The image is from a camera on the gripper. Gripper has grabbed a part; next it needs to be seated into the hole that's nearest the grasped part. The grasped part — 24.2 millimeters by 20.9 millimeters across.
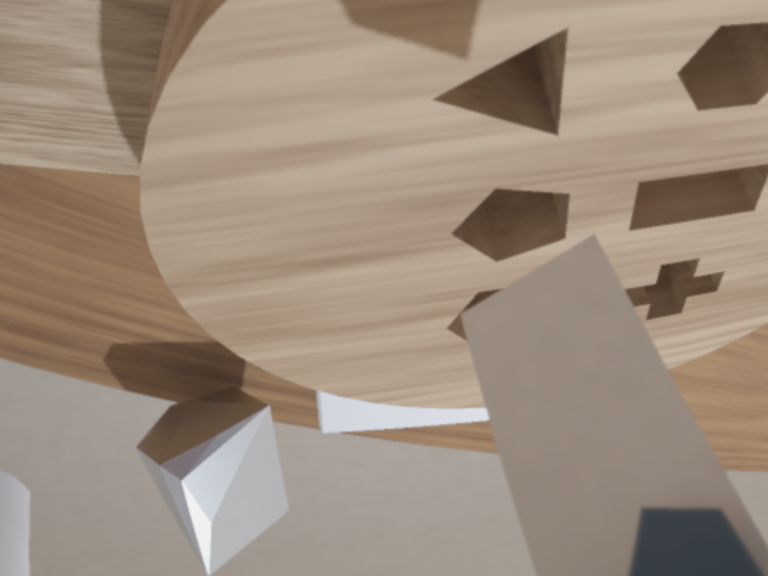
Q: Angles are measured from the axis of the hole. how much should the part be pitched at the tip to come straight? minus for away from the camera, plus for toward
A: +20°
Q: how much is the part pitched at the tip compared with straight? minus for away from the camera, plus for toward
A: -20°
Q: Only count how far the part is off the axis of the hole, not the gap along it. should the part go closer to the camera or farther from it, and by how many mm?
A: farther from the camera, 0.9 mm
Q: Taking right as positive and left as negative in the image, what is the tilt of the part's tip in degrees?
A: -5°
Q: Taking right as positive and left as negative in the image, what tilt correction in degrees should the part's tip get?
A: 5°
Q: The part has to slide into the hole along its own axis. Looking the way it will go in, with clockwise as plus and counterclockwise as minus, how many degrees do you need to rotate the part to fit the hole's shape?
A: -3°
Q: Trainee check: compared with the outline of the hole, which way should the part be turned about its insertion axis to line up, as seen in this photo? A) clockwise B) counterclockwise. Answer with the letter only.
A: B
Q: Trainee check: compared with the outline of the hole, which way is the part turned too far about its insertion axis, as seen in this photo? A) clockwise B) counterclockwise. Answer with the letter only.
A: A
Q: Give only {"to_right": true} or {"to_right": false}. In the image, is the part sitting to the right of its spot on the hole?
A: {"to_right": false}
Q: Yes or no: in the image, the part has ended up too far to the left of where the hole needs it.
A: Yes
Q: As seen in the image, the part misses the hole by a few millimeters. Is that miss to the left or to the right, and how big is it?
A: To the left, 4.3 mm
